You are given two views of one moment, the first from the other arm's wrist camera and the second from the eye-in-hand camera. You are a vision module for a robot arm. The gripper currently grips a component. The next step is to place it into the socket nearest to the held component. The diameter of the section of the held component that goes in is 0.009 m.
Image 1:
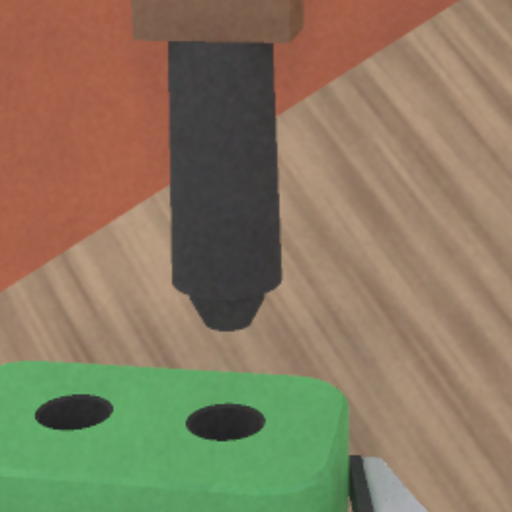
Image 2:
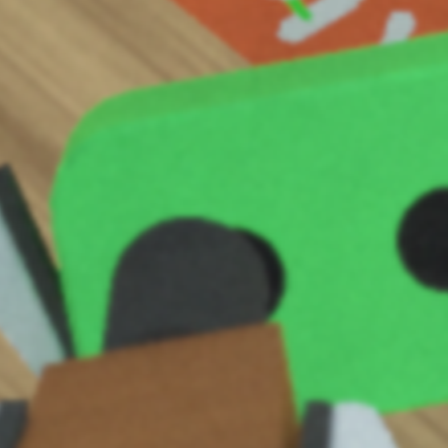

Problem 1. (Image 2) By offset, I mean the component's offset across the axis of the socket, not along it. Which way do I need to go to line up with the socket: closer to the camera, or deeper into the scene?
Deeper into the scene.

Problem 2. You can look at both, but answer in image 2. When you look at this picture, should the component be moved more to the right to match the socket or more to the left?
right
